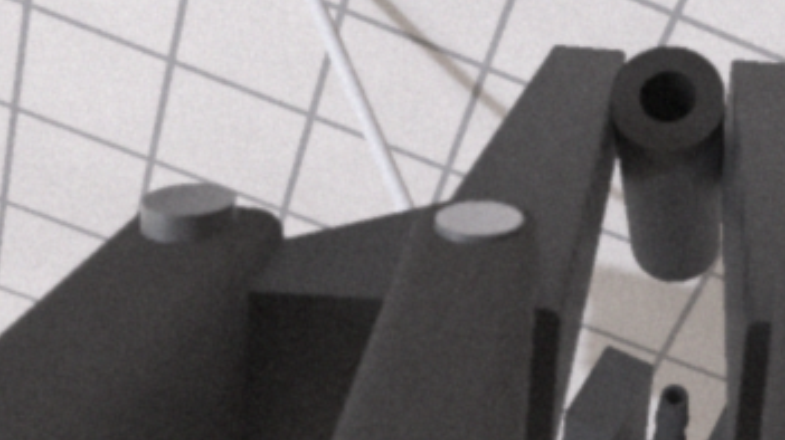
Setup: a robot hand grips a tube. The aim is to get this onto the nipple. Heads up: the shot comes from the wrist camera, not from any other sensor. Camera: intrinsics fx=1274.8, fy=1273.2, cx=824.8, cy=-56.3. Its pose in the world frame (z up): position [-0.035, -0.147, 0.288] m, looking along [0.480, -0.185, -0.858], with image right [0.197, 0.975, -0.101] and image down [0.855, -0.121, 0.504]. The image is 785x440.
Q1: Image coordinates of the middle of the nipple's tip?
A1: [674, 396]

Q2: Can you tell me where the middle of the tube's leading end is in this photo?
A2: [676, 239]

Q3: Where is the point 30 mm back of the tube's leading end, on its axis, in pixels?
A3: [669, 119]

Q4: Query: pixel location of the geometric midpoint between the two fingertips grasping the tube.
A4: [673, 110]

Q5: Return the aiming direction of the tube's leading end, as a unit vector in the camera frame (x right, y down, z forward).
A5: [-0.08, 0.53, 0.84]

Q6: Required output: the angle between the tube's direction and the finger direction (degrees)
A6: 42.4°

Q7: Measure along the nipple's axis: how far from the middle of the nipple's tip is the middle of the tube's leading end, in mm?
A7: 29.8 mm

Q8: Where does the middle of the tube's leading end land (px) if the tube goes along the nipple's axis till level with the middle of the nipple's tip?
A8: [658, 396]

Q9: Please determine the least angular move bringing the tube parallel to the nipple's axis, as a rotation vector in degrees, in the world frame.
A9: [-7, -18, -1]

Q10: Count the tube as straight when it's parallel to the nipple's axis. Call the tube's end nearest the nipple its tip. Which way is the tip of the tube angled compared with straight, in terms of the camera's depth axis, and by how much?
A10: Away from the camera, 18.7°

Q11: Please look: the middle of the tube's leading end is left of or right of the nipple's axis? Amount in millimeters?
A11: left, 1.9 mm

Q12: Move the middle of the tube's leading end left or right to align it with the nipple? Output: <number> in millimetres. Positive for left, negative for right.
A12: -1.9

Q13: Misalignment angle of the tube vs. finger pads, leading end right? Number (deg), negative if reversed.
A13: 3.4

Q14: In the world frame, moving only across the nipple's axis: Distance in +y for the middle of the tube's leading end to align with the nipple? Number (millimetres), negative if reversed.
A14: 1.7

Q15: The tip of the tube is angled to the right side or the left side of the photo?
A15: It is angled to the right side.

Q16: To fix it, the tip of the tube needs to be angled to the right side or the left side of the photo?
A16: It needs to be angled to the left side.
